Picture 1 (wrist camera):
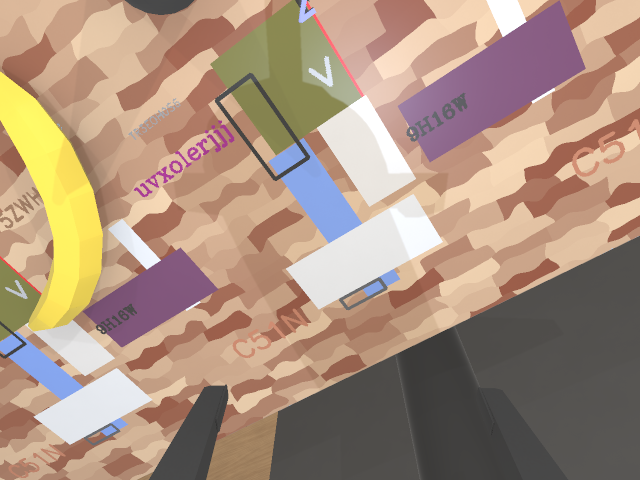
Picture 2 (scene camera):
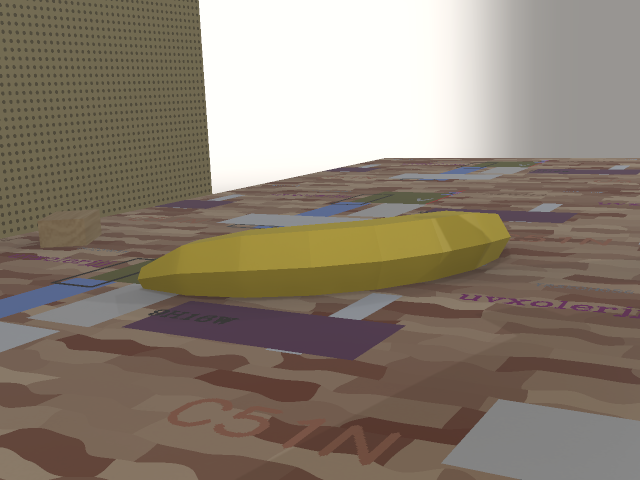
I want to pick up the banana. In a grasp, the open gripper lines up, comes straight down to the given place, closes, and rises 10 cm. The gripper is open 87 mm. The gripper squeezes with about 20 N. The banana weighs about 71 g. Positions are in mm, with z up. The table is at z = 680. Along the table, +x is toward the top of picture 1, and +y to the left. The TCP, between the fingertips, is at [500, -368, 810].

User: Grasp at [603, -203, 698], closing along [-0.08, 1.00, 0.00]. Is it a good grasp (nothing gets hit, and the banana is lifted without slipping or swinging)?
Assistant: No
